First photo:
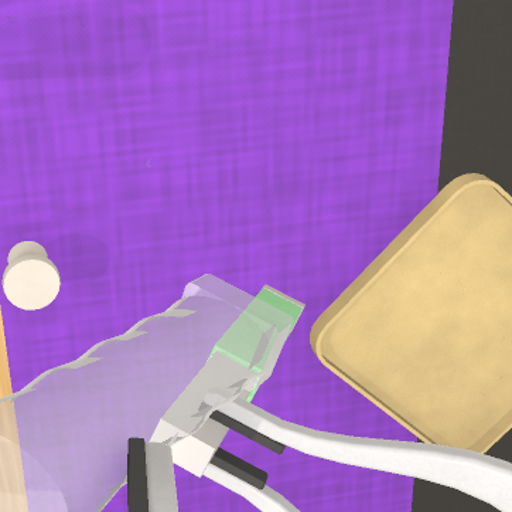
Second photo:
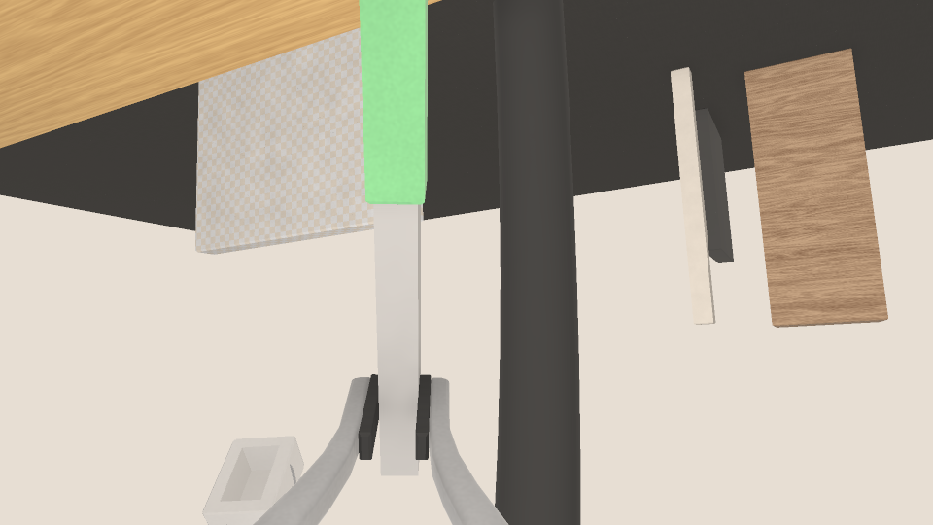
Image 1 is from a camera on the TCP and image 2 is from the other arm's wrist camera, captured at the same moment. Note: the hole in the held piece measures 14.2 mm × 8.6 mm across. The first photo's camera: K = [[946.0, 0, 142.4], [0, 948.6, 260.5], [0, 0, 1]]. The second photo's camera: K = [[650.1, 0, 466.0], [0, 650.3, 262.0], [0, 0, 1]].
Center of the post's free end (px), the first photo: [180, 448]
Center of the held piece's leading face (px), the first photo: [237, 325]
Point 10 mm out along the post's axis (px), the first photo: [168, 465]
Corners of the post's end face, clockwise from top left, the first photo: [160, 418], [215, 448], [200, 477], [146, 447]
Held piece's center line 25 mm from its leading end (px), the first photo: [182, 361]
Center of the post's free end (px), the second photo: [401, 454]
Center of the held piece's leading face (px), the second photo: [251, 472]
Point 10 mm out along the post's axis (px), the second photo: [402, 492]
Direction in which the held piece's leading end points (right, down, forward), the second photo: [-0.10, -0.85, -0.52]
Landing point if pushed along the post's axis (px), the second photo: [248, 452]
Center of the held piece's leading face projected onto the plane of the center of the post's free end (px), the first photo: [242, 319]

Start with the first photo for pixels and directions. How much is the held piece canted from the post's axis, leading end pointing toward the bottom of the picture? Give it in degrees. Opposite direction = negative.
-3

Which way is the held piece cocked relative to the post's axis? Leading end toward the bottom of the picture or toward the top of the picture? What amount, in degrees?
3° up

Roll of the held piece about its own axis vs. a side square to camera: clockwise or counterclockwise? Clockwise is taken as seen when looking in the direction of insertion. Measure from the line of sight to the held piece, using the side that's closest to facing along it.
Counterclockwise

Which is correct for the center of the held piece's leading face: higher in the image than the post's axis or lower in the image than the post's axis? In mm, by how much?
29.1 mm higher

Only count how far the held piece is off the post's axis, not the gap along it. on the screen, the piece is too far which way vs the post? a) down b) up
b

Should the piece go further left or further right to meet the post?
left

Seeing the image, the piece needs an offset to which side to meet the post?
The left

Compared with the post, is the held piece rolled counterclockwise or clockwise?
Counterclockwise

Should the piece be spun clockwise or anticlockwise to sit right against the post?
clockwise

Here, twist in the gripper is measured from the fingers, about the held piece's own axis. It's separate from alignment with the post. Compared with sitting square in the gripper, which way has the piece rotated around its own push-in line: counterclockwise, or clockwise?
It has rotated clockwise, by 17 degrees.

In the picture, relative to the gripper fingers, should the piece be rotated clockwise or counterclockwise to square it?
It should be rotated counterclockwise.

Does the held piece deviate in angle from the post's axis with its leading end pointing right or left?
Right

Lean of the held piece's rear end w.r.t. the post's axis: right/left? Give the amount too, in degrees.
12° left

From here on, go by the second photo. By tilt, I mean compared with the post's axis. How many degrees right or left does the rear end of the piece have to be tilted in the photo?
9° left.

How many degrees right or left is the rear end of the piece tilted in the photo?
9° right.
